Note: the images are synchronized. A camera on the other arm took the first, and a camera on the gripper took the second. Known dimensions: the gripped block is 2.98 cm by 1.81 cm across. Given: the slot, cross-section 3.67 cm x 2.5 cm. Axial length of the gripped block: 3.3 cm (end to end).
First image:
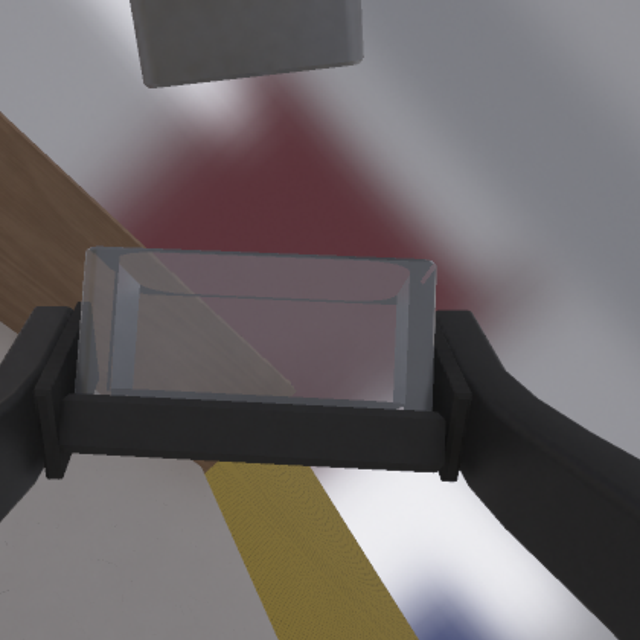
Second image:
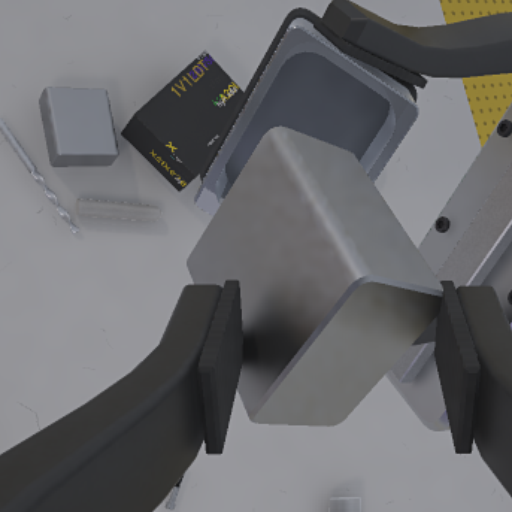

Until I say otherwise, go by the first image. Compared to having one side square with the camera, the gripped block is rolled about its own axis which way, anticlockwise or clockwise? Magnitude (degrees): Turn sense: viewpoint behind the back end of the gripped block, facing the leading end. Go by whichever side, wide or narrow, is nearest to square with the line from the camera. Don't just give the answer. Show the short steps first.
Across its leading end, its midline runs from (155, 82) to (355, 59)
Square to the camera, that would run from (154, 82) to (354, 59)
So it's rolled about 2° clockwise
Answer: 2° clockwise

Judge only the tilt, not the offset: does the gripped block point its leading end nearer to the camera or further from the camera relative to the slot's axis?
further

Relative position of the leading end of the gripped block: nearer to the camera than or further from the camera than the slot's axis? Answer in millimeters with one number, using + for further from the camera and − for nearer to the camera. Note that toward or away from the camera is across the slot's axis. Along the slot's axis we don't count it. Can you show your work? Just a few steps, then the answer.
The first image: leading end at (254, 71), slot at (264, 279)
The second image: leading end at (269, 211), slot at (303, 158)
Let g be the gap along the axis, d the offset away from the first image's camera, and s the offset to the right in the first image
s ≈ -3.0 mm
In the first image it looks 29.4 mm out along the axis: 0.98 g - 0.21 d = 29.4
In the second image it looks -4.5 mm across the axis (right is positive): -0.94 d + 0.33 s = -4.5
Solving: g = 30.8 mm, d = 3.7 mm
Answer: +3.7
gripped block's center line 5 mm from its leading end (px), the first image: (250, 33)
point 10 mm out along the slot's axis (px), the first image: (268, 206)
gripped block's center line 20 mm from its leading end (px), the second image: (315, 297)
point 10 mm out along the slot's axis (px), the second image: (302, 171)
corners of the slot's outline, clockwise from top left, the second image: (297, 38), (407, 113), (309, 261), (205, 200)
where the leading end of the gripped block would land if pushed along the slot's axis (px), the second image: (280, 162)
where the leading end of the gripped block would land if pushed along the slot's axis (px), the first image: (242, 283)

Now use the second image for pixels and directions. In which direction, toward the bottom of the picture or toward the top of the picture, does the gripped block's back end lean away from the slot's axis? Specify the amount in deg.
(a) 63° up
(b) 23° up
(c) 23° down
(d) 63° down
c
